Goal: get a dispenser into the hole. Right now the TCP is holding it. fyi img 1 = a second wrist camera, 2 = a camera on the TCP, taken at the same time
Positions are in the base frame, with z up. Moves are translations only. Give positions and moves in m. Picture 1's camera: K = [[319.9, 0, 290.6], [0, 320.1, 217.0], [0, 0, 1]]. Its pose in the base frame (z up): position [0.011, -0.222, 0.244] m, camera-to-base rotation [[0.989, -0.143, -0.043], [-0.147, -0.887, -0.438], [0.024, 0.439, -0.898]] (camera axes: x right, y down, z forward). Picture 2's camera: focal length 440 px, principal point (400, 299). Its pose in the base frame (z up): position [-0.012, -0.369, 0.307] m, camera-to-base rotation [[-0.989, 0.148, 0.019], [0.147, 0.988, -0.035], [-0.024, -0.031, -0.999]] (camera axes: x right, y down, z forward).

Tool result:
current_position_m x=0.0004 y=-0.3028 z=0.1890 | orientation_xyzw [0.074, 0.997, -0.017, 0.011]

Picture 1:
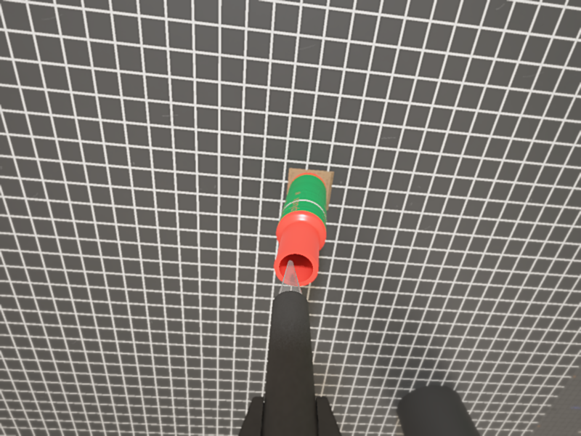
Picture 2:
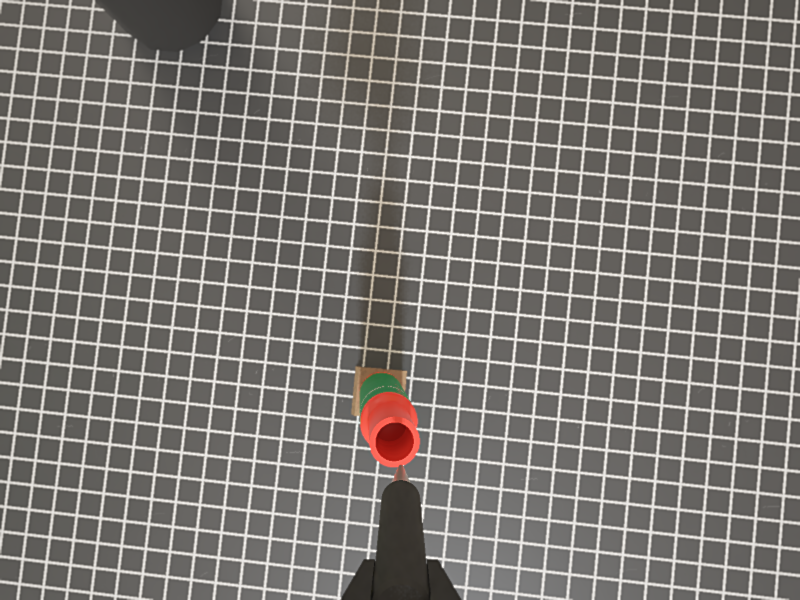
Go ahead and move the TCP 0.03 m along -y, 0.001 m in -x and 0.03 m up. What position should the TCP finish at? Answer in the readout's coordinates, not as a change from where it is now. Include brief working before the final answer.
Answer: Now at x=0.0004 y=-0.3028 z=0.1890
Move by x=-0.0010 y=-0.0300 z=0.0300
x: 0.0004 - 0.0010 = -0.0006
y: -0.3028 - 0.0300 = -0.3328
z: 0.1890 + 0.0300 = 0.2190
=> x=-0.0006 y=-0.3328 z=0.2190
